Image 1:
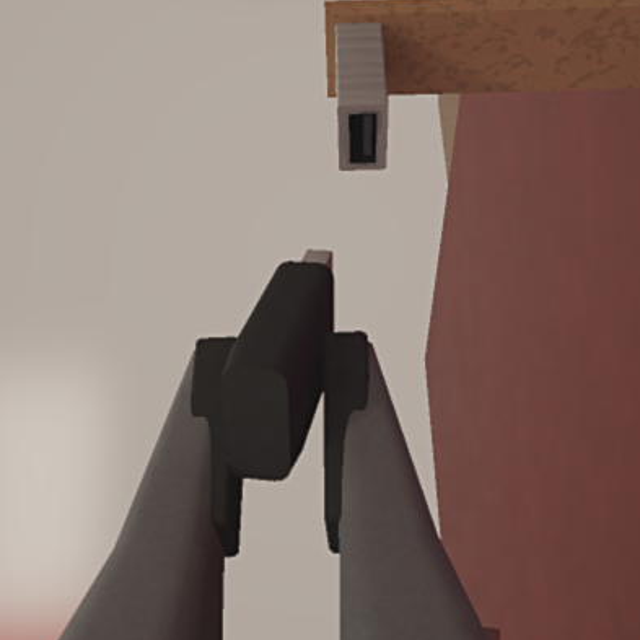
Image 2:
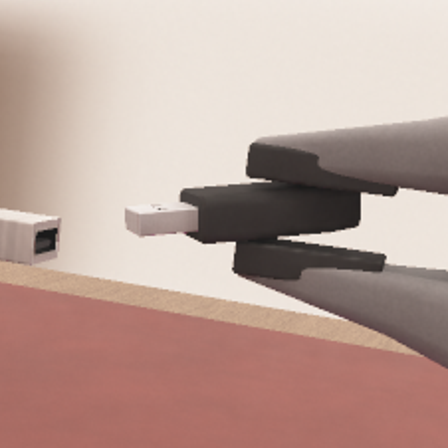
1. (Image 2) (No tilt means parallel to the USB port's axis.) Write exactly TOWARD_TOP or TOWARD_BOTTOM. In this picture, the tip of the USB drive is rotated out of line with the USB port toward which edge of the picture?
TOWARD_BOTTOM

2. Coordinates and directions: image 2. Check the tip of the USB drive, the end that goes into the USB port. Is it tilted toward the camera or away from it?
Toward the camera

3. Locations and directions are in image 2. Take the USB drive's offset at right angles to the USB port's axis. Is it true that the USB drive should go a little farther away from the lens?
Yes

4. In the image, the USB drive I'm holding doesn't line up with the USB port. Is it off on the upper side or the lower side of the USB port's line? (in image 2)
upper

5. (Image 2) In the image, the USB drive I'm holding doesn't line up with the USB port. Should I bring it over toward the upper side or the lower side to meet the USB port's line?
lower
